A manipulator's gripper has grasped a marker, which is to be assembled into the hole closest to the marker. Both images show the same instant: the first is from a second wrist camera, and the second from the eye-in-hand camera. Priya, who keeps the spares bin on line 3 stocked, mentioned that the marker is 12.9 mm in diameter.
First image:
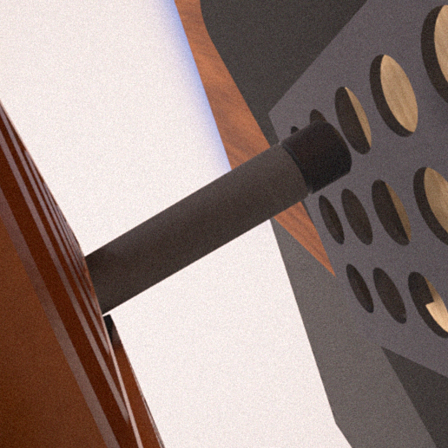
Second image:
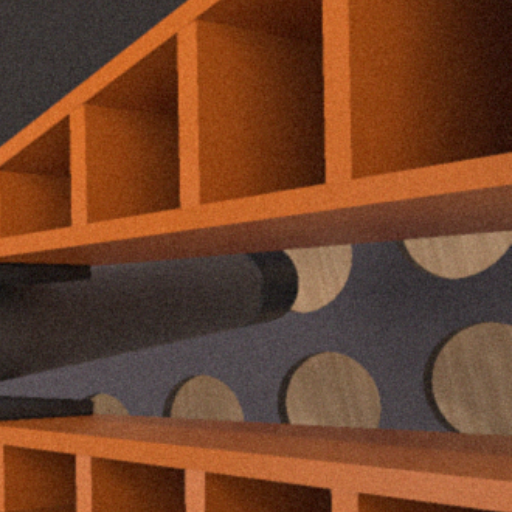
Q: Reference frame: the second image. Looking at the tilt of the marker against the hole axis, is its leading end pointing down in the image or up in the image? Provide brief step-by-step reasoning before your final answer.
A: Leading end at (265, 281)
50 mm back along its center line: (36, 325)
If it were straight, that would be at (30, 275)
The difference has a component of 49.1 px down in the image
At about 7.36 px/mm, that's 49.1 / 7.36 = 6.7 mm
Its rear end leans asin(6.7 / 50) = 8° that way, so its leading end points up in the image
=> Up

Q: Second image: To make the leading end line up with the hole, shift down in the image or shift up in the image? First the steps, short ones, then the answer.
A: Leading end at (265, 281), hole at (300, 259)
Gap along the axis ≈ 15.4 mm
Pushed straight in, it lands at (324, 282)
Its miss has a component of 22.4 px down in the image
Scale that way ≈ 5.95 px/mm
Offset = 22.4 / 5.95 = 3.8 mm
=> Up

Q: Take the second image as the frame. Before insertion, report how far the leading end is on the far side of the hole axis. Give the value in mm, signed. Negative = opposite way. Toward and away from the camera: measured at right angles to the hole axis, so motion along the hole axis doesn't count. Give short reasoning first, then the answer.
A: The second image: leading end at (265, 281), hole at (300, 259)
The first image: leading end at (336, 144), hole at (392, 96)
Let g be the gap along the axis, d the offset away from the second image's camera, and s the offset downward in the second image
s ≈ 3.8 mm
In the second image it looks 4.7 mm out along the axis: 0.56 g + 0.83 d - 0.01 s = 4.7
In the first image it looks 12.5 mm out along the axis: 0.91 g + 0.4 d + 0.08 s = 12.5
Solving: g = 15.5 mm, d = -4.7 mm
=> -4.7

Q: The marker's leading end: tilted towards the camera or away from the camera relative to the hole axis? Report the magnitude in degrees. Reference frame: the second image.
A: 1° away
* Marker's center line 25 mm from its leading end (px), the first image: (229, 206)
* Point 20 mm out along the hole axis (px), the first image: (301, 134)
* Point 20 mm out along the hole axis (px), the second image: (222, 256)
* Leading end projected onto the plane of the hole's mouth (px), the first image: (408, 114)

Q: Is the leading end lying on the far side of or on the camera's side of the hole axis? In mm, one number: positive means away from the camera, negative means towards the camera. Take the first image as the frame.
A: -3.7

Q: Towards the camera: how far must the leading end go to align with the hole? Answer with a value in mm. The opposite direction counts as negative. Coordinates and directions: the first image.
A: -3.7
